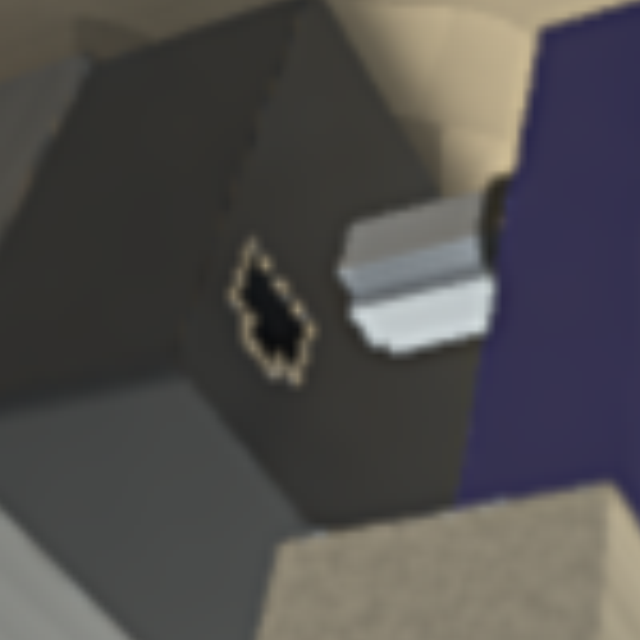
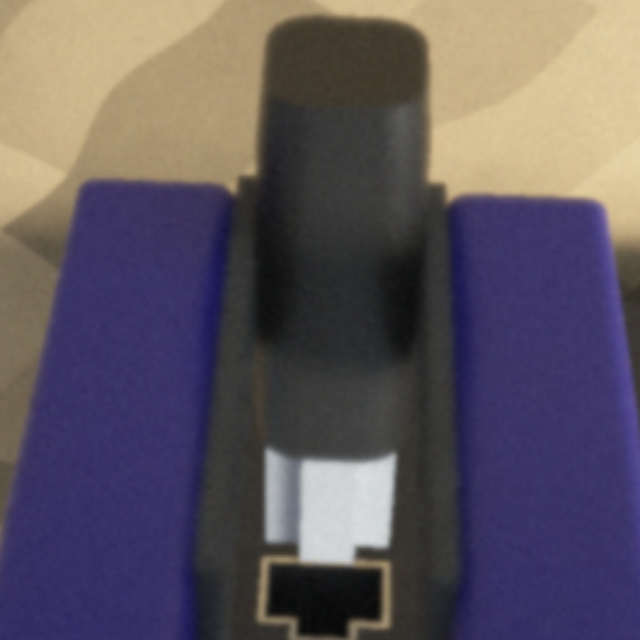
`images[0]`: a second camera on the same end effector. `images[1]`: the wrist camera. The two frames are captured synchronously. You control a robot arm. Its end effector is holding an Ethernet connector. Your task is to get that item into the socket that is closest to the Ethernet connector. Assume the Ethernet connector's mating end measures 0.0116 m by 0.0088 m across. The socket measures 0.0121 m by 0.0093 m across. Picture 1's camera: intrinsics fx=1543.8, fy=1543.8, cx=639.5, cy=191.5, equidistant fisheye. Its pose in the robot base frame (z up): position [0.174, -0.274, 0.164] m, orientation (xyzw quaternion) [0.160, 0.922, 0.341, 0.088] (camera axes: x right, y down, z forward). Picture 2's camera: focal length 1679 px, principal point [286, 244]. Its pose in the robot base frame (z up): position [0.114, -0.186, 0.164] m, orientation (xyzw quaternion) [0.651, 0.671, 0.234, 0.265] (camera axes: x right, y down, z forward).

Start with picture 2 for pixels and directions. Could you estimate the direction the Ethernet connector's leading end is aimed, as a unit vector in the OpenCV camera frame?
[-0.01, 0.75, 0.66]

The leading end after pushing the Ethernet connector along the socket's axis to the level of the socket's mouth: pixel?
[325, 591]

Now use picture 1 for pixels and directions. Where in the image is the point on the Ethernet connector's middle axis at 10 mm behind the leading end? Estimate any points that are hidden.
[461, 266]

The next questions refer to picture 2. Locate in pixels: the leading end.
[328, 518]

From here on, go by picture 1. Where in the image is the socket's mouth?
[273, 312]

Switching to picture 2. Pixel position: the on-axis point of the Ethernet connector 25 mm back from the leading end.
[335, 333]

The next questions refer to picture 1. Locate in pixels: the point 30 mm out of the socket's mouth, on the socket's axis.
[541, 247]

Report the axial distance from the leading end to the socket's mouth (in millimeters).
11.5

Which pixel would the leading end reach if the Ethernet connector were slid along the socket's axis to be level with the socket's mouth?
[273, 312]

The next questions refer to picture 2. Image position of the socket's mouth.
[324, 591]

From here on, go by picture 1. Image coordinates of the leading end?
[371, 288]

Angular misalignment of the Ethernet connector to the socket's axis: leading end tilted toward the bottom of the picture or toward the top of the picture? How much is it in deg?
0 degrees

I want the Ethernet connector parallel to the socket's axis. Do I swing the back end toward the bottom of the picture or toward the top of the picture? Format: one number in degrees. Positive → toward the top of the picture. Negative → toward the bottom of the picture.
0
